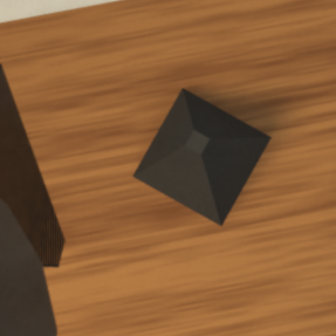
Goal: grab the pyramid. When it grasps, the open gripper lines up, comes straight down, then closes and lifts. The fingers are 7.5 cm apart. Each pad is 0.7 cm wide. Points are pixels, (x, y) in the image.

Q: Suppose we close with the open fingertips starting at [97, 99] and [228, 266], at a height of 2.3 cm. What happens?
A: The fingers miss it, and close on air.
